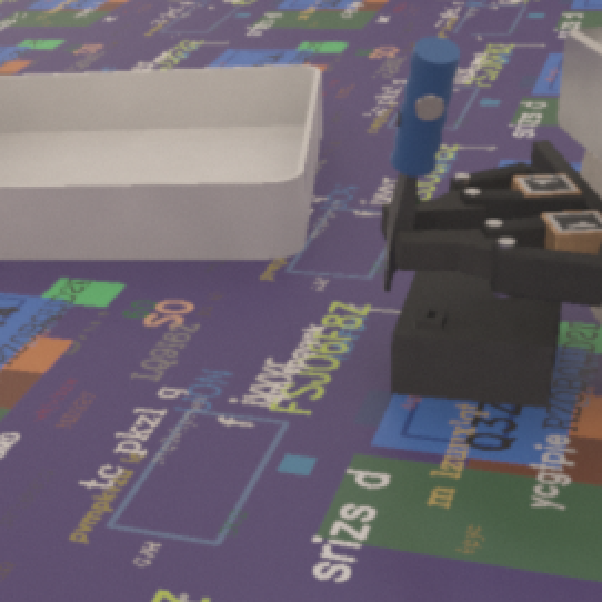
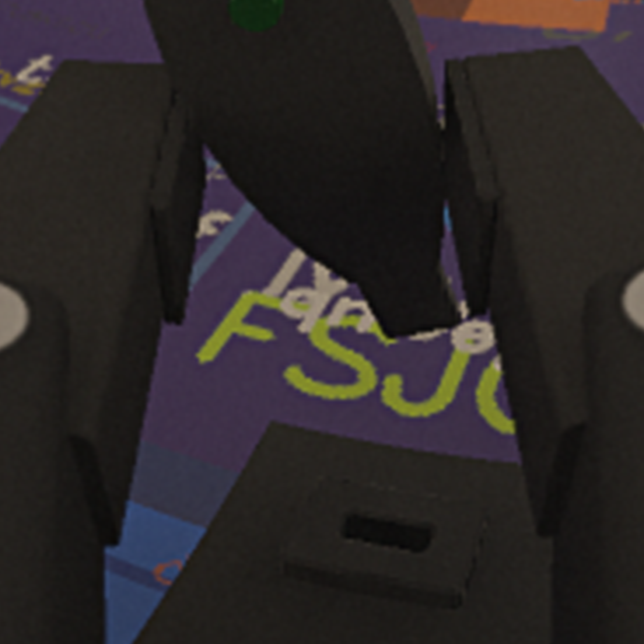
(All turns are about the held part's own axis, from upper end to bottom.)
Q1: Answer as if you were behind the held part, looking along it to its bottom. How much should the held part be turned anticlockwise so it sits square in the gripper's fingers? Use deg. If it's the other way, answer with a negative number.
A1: 4.4
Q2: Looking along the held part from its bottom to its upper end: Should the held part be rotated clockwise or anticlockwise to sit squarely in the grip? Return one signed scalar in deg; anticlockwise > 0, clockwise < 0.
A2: -4.4
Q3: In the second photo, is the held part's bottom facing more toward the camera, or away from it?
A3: Away
